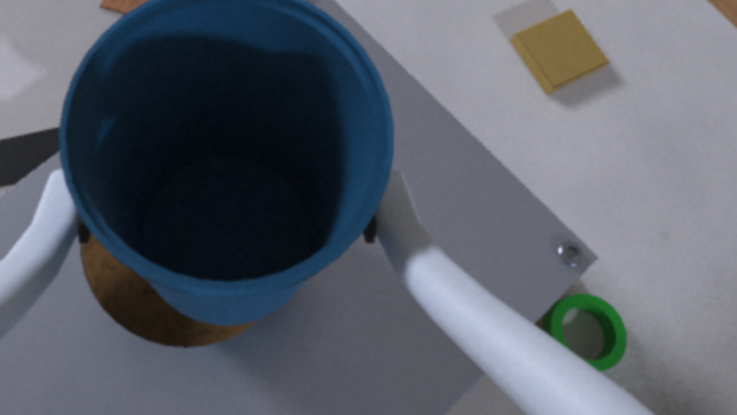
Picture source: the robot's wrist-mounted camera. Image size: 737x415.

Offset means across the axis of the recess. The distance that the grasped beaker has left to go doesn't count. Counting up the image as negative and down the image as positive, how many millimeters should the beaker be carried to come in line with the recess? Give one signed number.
-1.4 mm

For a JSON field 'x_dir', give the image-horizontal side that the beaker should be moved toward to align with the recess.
left

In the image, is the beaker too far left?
No

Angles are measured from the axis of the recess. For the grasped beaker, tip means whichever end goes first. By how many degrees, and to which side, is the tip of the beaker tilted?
2° to the right

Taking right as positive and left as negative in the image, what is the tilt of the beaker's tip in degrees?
2°

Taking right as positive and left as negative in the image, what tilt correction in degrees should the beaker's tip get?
-2°
